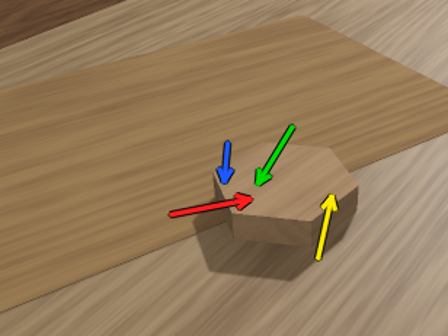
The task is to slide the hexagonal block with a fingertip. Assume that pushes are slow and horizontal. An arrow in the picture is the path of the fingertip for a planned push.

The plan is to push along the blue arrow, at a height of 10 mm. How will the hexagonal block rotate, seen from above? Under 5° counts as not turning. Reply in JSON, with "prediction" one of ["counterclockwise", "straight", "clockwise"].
{"prediction": "counterclockwise"}
